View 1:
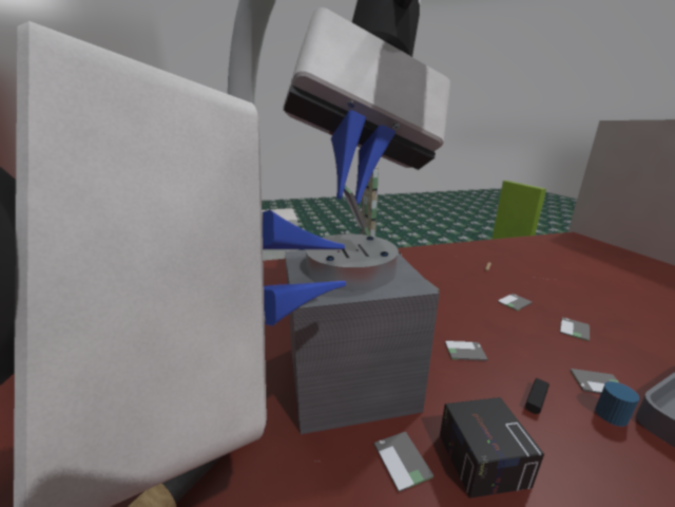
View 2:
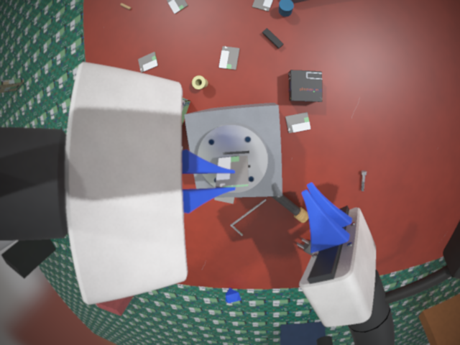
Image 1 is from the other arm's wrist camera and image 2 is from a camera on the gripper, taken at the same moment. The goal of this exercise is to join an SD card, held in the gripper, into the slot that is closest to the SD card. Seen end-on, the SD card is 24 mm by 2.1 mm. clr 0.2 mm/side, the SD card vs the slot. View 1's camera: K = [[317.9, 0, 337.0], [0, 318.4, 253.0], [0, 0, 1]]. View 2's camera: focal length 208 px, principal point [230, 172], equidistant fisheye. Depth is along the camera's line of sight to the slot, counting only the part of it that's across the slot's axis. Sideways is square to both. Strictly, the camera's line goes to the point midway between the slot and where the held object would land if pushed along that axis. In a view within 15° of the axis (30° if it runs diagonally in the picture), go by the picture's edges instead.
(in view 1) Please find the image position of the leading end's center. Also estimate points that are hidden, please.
[363, 229]

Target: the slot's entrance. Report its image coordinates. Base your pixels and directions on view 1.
[362, 250]

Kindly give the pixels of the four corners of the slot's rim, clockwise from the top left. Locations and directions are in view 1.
[356, 244], [360, 244], [369, 256], [366, 256]

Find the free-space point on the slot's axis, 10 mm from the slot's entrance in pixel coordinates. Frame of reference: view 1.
[363, 236]

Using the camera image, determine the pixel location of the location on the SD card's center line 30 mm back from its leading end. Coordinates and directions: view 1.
[347, 190]

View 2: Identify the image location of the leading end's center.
[233, 157]

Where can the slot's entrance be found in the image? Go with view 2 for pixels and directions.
[235, 152]

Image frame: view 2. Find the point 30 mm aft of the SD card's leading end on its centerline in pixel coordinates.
[232, 184]

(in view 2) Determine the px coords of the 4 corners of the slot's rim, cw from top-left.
[222, 152], [249, 150], [249, 153], [222, 154]

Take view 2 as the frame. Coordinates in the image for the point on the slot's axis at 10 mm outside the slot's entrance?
[234, 155]

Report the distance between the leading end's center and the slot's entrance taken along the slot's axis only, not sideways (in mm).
15.4 mm

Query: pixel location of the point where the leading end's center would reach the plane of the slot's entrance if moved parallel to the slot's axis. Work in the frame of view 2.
[235, 152]

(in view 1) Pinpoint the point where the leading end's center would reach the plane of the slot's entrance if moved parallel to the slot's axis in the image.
[362, 250]

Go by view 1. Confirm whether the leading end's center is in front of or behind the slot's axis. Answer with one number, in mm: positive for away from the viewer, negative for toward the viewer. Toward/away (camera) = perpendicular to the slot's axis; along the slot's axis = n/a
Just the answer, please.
0.0

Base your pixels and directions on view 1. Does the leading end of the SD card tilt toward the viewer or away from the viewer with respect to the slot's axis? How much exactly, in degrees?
away, 12°

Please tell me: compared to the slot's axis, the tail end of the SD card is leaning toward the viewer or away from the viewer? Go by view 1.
toward
